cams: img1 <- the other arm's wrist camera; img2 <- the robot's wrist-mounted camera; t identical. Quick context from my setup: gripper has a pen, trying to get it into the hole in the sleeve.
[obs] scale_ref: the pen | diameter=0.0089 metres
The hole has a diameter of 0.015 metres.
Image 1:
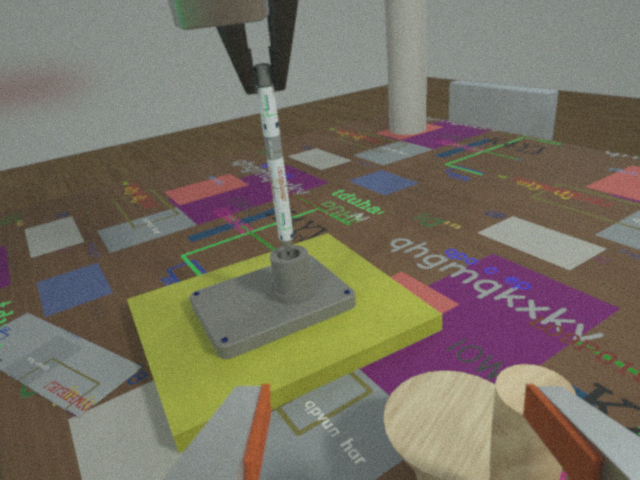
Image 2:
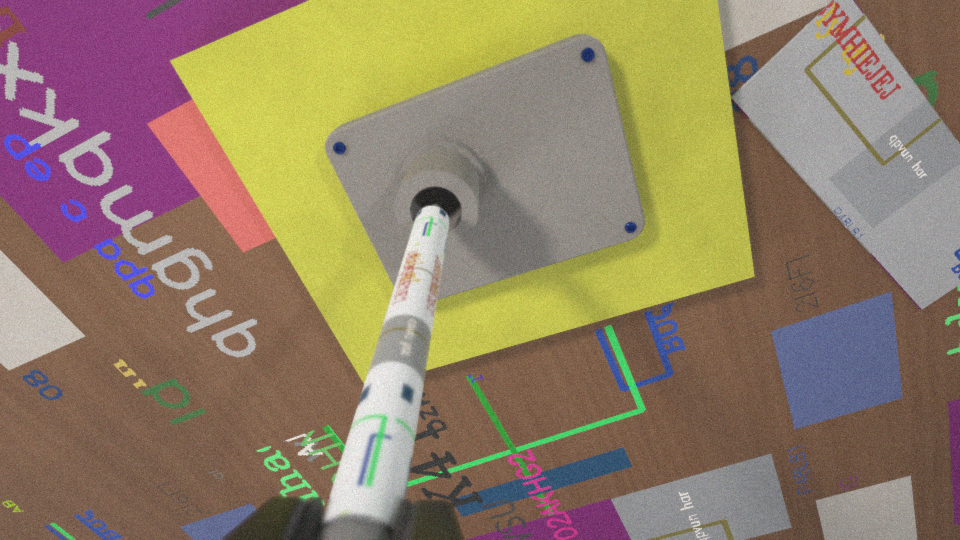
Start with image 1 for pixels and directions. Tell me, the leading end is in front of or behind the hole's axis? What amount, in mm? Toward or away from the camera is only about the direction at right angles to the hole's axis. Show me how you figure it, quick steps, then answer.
Image 1: leading end at (288, 255), hole at (288, 254)
Image 2: leading end at (436, 204), hole at (436, 211)
Let g be the gap along the axis, d the offset away from image 1's camera, and s the offset to the right in image 1
s ≈ -0.1 mm
In image 1 it looks -0.9 mm out along the axis: 0.88 g + 0.47 d = -0.9
In image 2 it looks -2.0 mm out along the axis: 0.38 g + 0.9 d + 0.2 s = -2.0
Solving: g = 0.2 mm, d = -2.3 mm
=> in front, 2.3 mm
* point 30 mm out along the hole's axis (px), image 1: (282, 210)
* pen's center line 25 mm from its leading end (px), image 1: (283, 219)
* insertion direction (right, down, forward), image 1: [0.09, 0.89, 0.45]
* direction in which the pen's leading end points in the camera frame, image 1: [0.09, 0.89, 0.45]
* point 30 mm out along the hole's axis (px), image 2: (425, 258)
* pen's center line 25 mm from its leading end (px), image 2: (427, 241)
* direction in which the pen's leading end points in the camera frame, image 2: [0.01, -0.47, 0.88]
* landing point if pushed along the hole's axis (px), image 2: (436, 204)
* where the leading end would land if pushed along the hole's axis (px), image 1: (288, 255)
